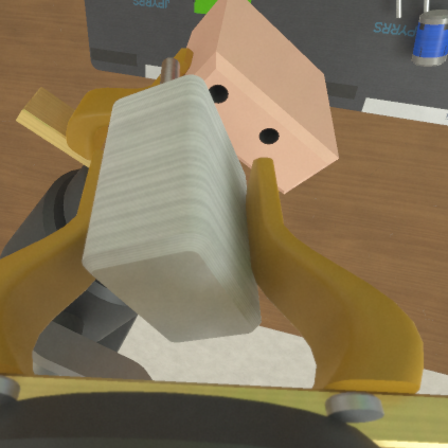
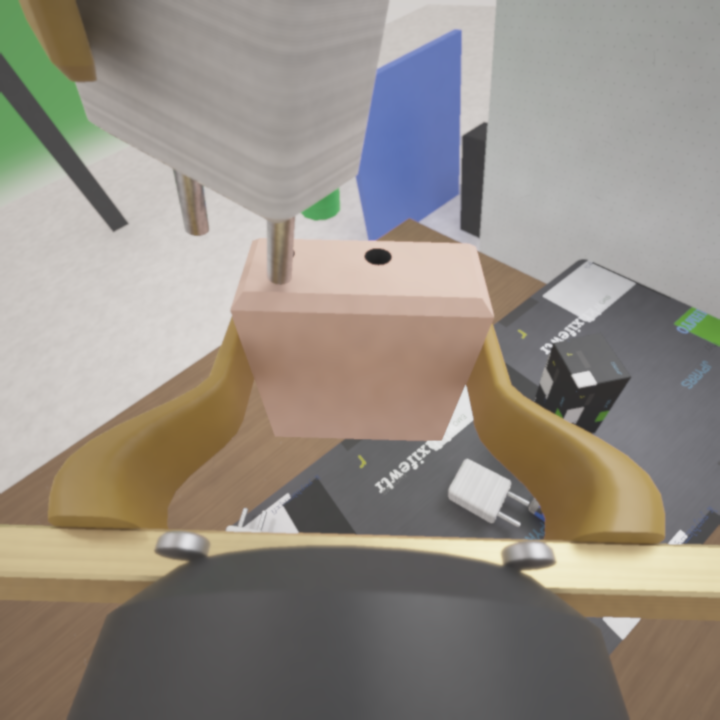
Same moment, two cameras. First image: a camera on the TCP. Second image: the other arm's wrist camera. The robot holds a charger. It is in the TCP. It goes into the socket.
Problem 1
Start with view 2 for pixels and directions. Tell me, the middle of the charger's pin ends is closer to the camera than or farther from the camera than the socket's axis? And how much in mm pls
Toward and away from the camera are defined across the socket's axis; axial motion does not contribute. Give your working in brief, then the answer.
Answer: View 2: leading end at (237, 254), socket at (329, 255)
View 1: leading end at (185, 95), socket at (244, 115)
Let g be the gap along the axis, d the offset away from view 2's camera, and s the offset to the right in view 2
s ≈ -16.9 mm
In view 2 it looks 0.8 mm out along the axis: 0.8 g + 0.6 d + 0.08 s = 0.8
In view 1 it looks -4.3 mm out along the axis: 0.54 g - 0.76 d + 0.37 s = -4.3
Solving: g = 3.0 mm, d = -0.4 mm
Final answer: 0.4 mm closer

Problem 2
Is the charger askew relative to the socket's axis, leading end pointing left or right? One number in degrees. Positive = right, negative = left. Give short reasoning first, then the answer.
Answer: Leading end at (237, 254)
30 mm back along its center line: (221, 52)
If it were straight, that would be at (177, 46)
The difference has a component of 43.0 px right
At about 8.63 px/mm, that's 43.0 / 8.63 = 5.0 mm
Its rear end leans asin(5.0 / 30) = 10° that way, so its leading end points left
Final answer: -10

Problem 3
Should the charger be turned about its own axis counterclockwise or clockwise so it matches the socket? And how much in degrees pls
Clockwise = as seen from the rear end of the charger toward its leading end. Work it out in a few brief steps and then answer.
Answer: Across its leading end, its midline runs from (189, 226) to (288, 283)
Matched to the socket, that would run from (170, 243) to (301, 264)
So it's rolled about 30° clockwise
Final answer: 30° counterclockwise

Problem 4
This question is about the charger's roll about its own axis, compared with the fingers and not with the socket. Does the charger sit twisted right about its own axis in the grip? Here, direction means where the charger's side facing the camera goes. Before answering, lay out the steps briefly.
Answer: Across its leading end, its midline runs from (189, 226) to (288, 283)
Square in the fingers, that would run from (212, 218) to (266, 295)
So it's rolled about 24° right
Final answer: Yes
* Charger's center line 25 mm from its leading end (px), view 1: (184, 164)
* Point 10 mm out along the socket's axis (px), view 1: (242, 137)
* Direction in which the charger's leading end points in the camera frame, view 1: [0.03, -0.78, 0.63]
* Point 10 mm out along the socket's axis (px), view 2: (326, 207)
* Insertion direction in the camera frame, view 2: [-0.02, 0.61, 0.79]
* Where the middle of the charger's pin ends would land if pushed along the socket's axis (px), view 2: (241, 267)
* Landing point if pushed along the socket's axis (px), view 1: (187, 89)
